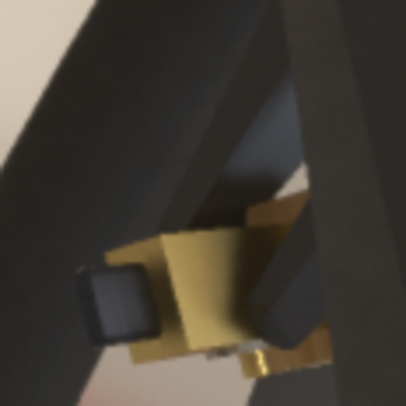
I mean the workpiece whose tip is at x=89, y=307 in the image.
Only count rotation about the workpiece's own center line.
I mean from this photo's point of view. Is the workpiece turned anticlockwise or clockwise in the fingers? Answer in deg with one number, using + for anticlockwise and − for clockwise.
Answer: 28
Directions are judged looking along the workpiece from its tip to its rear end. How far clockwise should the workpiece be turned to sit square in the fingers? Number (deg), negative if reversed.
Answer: 28
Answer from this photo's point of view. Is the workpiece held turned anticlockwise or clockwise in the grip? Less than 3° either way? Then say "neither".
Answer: Anticlockwise
